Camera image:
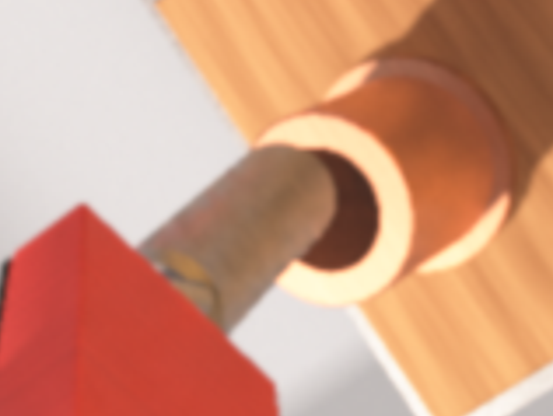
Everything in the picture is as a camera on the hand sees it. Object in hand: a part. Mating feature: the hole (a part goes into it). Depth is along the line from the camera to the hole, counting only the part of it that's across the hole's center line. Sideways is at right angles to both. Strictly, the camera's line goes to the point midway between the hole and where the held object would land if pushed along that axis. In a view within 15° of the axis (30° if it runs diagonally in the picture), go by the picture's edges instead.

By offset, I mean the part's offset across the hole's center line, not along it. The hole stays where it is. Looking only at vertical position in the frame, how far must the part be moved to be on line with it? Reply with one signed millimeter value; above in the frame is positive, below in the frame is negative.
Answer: -3 mm
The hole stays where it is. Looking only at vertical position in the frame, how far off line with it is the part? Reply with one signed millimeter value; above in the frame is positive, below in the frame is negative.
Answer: +3 mm
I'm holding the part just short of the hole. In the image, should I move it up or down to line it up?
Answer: down
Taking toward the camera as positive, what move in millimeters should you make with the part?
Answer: -4 mm
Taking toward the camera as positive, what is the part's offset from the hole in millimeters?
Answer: 4 mm
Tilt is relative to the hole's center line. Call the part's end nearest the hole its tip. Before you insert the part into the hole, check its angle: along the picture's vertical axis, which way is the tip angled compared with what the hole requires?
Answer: Up
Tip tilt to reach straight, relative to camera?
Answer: 9.2° toward the camera.
